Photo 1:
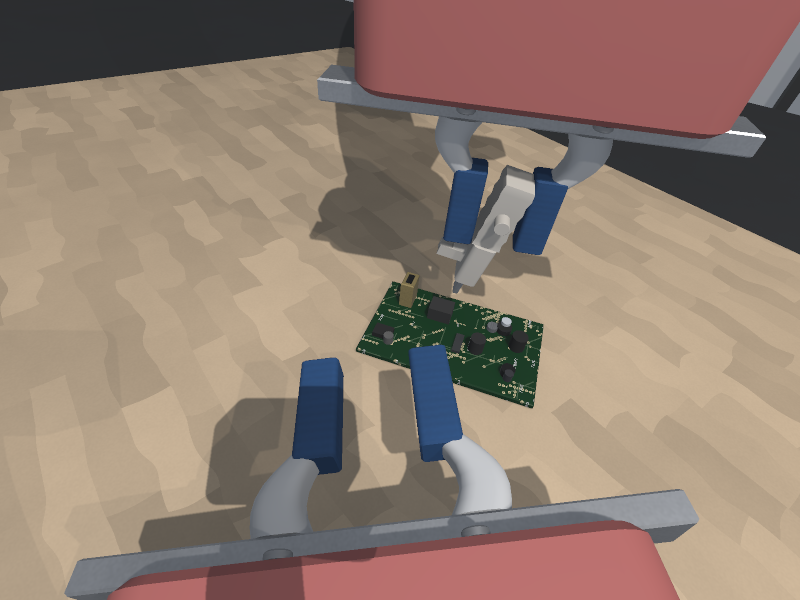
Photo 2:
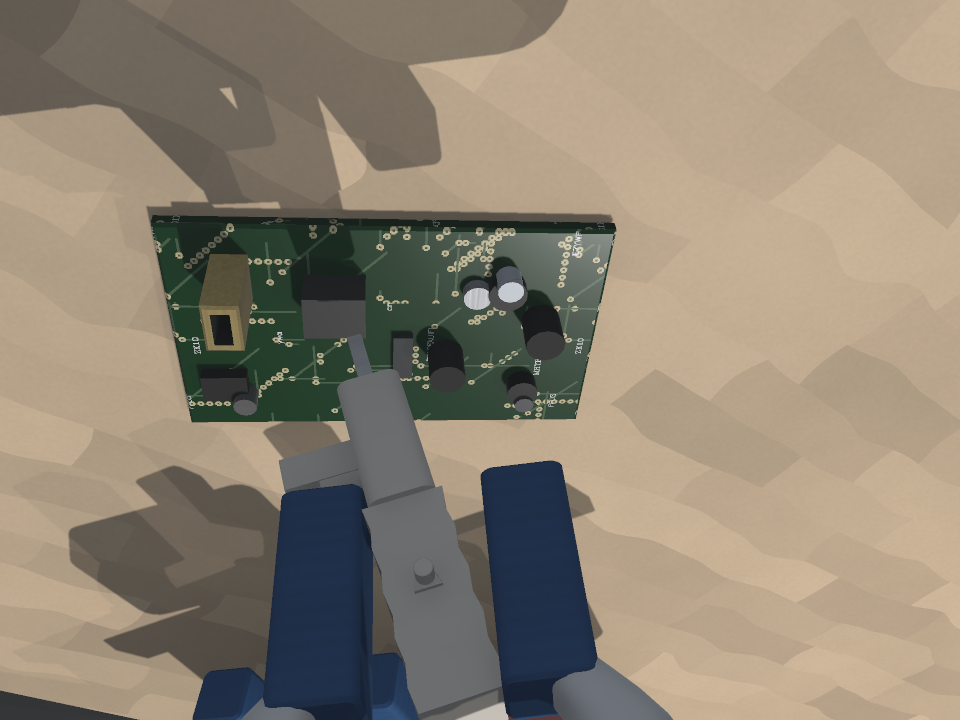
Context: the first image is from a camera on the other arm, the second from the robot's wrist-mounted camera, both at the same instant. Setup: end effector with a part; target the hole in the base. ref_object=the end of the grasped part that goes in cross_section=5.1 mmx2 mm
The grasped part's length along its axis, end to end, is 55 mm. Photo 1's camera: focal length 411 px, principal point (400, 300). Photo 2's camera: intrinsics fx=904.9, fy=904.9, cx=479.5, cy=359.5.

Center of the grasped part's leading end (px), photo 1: (455, 288)
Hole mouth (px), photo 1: (410, 279)
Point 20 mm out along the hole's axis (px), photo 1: (415, 240)
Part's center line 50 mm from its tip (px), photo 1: (512, 192)
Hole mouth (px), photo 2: (221, 330)
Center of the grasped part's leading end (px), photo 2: (356, 346)
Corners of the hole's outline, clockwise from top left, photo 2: (209, 315), (229, 315), (233, 345), (214, 345)
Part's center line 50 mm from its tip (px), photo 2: (452, 671)
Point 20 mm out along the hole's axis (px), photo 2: (202, 434)
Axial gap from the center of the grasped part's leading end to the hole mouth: 2 mm
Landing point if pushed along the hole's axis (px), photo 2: (356, 335)
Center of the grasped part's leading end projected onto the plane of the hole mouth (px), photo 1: (454, 292)

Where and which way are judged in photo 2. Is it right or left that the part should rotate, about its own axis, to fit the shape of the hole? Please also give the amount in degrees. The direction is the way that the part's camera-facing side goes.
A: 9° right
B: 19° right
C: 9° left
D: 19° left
A

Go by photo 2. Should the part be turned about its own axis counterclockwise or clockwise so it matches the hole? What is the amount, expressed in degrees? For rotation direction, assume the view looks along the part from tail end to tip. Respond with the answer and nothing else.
Clockwise, 9°

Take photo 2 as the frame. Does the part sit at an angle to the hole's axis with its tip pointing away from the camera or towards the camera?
Towards

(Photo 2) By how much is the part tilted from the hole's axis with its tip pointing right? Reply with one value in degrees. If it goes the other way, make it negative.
-13

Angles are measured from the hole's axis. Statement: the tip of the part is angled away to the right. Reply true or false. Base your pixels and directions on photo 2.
false
